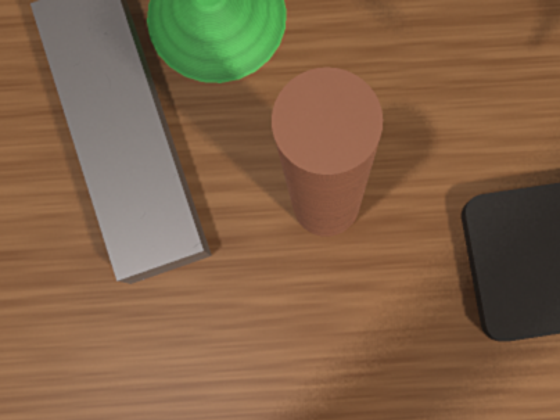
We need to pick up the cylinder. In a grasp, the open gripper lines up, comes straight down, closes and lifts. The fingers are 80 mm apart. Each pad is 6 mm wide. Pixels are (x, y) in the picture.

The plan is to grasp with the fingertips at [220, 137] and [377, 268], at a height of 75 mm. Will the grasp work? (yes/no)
no
